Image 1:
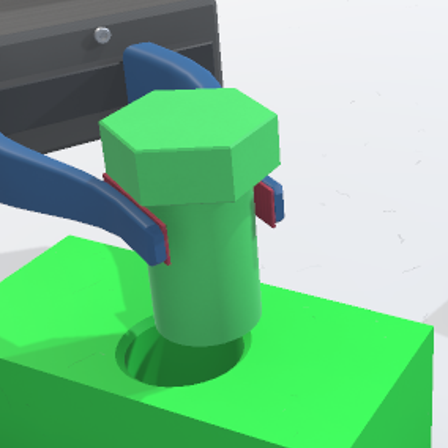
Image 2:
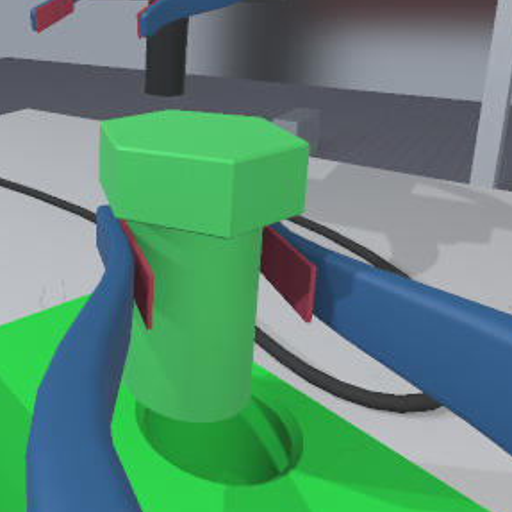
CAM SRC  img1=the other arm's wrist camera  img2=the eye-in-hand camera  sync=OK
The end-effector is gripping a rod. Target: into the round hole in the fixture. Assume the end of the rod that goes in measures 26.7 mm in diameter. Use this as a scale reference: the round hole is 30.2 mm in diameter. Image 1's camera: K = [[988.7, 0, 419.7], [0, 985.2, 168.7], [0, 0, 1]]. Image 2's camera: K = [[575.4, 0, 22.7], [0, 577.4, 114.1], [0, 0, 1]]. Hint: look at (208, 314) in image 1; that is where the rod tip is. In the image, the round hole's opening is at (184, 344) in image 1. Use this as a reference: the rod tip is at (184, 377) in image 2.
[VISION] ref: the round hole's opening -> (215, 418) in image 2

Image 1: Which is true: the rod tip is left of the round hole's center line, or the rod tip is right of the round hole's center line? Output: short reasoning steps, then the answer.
Tip at (208, 314), round hole at (184, 344)
Gap along the axis ≈ 8.2 mm
Pushed straight in, it lands at (211, 341)
Its miss has a component of 27.4 px right
Scale that way ≈ 4.01 px/mm
Offset = 27.4 / 4.01 = 6.8 mm
Answer: Right
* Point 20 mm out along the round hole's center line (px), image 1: (176, 278)
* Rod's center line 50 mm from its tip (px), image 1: (190, 136)
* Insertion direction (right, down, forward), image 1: [-0.01, 0.89, 0.45]
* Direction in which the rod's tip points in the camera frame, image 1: [-0.01, 0.89, 0.45]
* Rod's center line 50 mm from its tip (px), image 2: (194, 155)
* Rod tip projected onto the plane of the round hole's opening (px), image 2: (183, 410)

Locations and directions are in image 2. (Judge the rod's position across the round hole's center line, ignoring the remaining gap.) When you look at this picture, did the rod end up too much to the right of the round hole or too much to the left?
left
